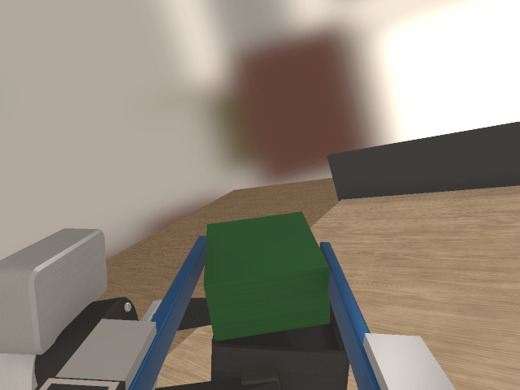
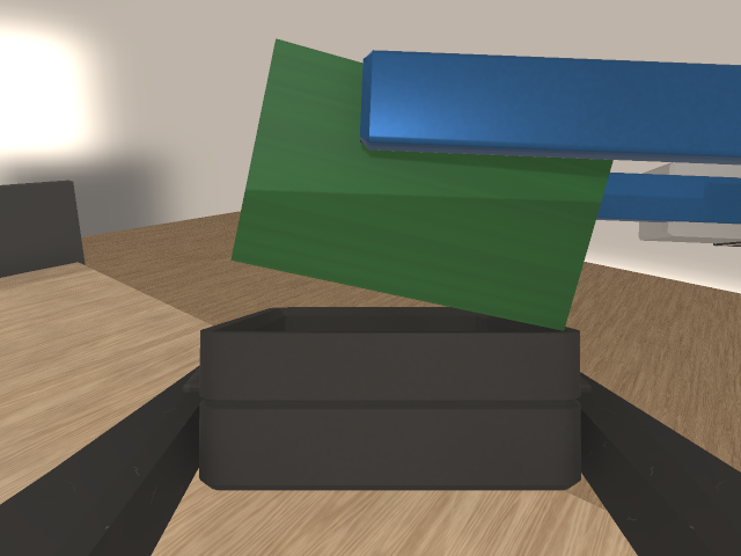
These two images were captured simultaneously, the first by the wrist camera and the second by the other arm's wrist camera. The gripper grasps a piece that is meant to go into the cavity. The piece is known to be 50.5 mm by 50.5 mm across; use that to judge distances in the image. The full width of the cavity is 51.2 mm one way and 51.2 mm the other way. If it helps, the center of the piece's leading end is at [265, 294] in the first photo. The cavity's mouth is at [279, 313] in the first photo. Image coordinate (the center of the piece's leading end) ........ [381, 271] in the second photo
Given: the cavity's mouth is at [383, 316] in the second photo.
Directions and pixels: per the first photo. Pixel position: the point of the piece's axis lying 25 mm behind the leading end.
[261, 251]
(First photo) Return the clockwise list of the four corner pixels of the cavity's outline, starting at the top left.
[233, 287], [323, 292], [340, 347], [221, 340]
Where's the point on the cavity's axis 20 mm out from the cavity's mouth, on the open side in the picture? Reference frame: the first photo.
[281, 275]
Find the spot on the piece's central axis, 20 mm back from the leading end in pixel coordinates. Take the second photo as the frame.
[405, 171]
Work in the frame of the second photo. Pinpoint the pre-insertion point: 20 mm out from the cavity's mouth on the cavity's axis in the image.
[383, 222]
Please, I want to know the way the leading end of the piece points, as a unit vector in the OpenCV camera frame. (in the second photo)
[-0.23, 0.97, 0.11]
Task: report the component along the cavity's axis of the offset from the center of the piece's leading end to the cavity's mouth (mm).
9.5 mm
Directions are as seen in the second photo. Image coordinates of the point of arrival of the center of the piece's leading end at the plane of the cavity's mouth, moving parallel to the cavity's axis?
[381, 319]
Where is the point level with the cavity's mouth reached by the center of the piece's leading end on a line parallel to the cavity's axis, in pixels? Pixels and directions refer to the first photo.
[264, 311]
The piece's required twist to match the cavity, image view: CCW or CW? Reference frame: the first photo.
CW
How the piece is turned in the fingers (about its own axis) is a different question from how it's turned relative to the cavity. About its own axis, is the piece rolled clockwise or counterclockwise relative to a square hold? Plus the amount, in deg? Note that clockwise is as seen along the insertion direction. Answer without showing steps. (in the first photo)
Counterclockwise, 8°
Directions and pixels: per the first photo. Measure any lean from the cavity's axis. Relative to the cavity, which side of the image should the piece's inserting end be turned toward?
Left
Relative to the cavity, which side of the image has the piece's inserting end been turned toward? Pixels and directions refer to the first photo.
Right
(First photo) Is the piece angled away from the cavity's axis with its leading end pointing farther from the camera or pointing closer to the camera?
Farther
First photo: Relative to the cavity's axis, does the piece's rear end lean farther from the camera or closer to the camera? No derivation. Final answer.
Closer
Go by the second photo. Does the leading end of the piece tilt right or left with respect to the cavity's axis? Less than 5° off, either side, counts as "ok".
Left
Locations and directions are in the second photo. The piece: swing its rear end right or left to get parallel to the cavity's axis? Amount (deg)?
Left, 13°
